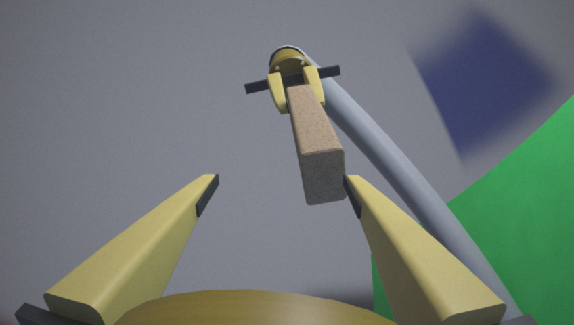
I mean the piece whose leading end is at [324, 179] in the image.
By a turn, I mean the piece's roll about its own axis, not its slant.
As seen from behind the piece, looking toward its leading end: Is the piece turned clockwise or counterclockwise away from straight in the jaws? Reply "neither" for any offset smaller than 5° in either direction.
neither
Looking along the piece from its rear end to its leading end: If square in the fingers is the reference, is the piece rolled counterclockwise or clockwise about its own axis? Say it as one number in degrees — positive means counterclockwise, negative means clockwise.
3
